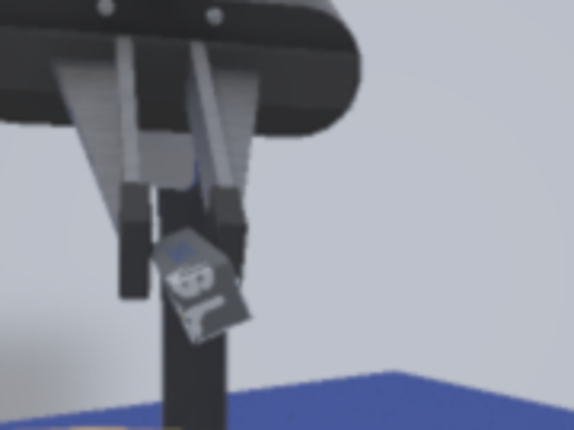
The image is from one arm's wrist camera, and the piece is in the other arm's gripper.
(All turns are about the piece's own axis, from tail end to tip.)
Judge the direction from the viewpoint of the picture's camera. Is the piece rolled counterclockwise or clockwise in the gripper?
Counterclockwise
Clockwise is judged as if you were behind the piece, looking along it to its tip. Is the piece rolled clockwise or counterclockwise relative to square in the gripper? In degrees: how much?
24.3° clockwise
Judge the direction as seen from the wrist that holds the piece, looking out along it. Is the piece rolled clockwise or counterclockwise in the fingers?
Clockwise
